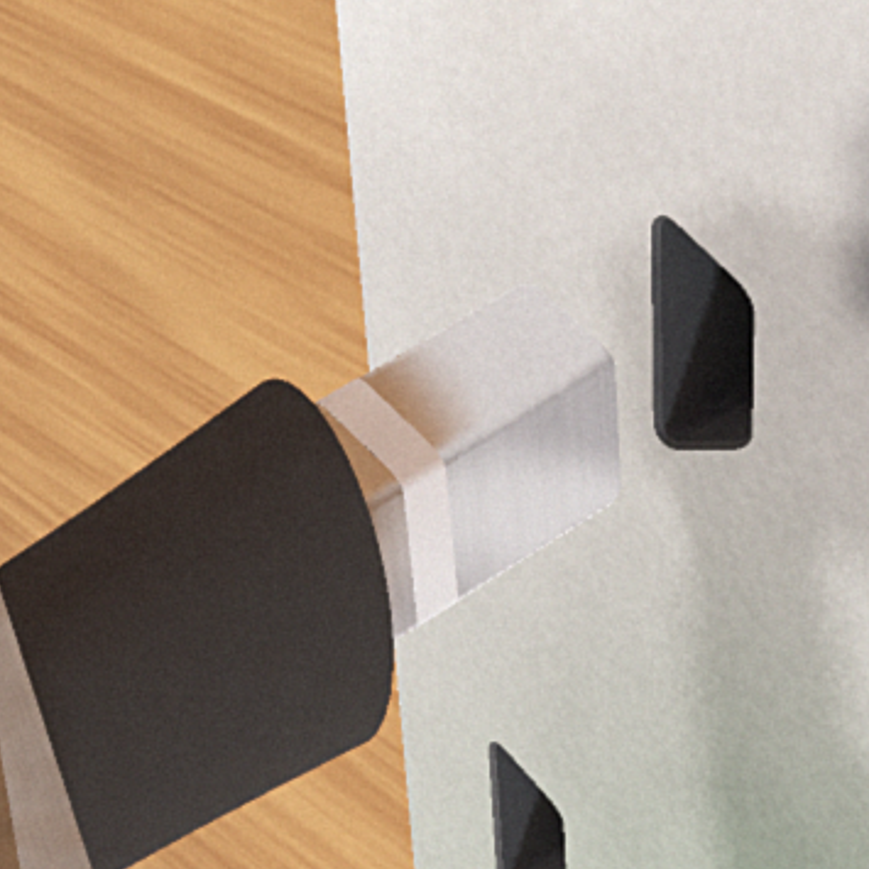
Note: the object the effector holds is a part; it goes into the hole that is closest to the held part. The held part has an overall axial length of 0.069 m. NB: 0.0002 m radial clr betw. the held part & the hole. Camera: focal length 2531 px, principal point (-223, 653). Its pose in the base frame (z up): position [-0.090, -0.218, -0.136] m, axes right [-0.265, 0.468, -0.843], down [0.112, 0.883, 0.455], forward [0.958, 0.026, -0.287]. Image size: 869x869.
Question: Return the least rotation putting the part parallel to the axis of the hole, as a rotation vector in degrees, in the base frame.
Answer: [1, 2, 0]

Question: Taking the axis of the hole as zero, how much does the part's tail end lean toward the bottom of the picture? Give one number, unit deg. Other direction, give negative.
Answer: 2

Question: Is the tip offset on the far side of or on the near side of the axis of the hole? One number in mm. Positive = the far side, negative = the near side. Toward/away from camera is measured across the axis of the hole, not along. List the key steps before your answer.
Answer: Tip at (575, 409), hole at (701, 351)
Gap along the axis ≈ 11.6 mm
Pushed straight in, it lands at (736, 318)
Its miss has a component of 46.9 px to the near side
Scale that way ≈ 11.91 px/mm
Offset = 46.9 / 11.91 = 3.9 mm
=> -3.9

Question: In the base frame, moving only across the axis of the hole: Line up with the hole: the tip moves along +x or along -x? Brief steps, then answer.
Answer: Move toward the bottom of the picture ≈ 0.6 mm, along [-0.10, 0.99, 0.00]
Move to the far side ≈ 3.9 mm, along [0.99, 0.10, 0.00]
x: 0.6 × -0.1 + 3.9 × 0.99 = 3.8 mm
=> +x

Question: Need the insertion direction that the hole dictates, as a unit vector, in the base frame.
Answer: [0.00, 0.00, -1.00]

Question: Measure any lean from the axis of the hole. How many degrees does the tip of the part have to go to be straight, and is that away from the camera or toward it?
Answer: 2°, toward the camera

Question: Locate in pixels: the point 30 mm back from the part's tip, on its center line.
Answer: (137, 677)

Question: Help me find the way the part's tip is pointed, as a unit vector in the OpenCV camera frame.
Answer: [0.82, -0.47, 0.32]

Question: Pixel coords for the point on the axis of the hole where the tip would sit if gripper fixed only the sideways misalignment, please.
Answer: (544, 441)
